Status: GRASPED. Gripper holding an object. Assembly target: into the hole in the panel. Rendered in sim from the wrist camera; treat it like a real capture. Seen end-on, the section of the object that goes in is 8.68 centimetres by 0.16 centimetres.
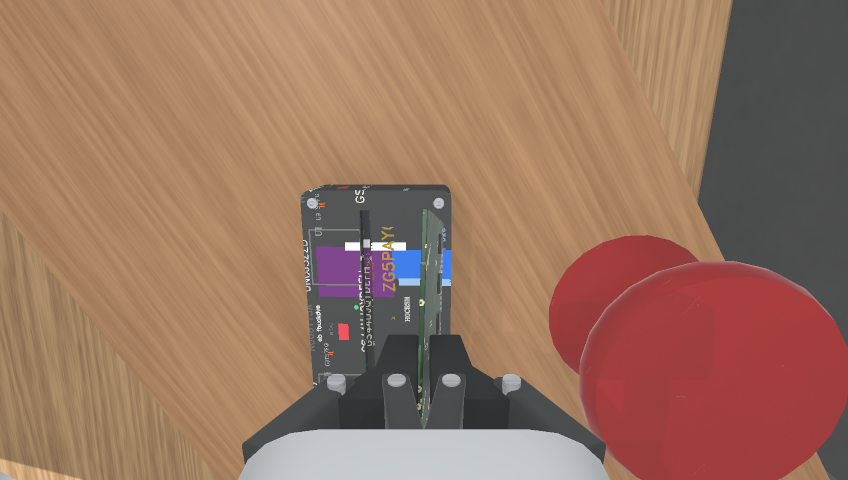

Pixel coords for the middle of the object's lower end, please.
[438, 335]

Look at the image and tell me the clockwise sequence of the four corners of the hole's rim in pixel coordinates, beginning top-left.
[359, 210], [368, 210], [375, 394], [366, 393]

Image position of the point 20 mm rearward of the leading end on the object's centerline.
[431, 344]

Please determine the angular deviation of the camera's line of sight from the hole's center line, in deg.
24

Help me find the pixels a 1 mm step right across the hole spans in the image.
2.2

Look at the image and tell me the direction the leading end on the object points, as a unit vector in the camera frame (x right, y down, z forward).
[0.15, 0.06, 0.99]

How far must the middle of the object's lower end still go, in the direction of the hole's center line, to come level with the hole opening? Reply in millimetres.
29.4 mm

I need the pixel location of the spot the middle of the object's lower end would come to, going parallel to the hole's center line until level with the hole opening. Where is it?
[439, 306]

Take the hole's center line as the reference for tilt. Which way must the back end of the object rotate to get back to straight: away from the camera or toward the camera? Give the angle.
Away from the camera, 14°

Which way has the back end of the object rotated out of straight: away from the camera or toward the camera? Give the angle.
Toward the camera, 14°

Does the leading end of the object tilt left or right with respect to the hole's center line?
Right

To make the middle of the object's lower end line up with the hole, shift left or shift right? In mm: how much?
31.6 mm left

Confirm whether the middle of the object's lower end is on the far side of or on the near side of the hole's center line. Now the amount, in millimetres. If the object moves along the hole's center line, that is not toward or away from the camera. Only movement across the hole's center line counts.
8.1 mm to the near side

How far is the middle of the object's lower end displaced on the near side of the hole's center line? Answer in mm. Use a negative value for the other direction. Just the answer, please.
+8.1
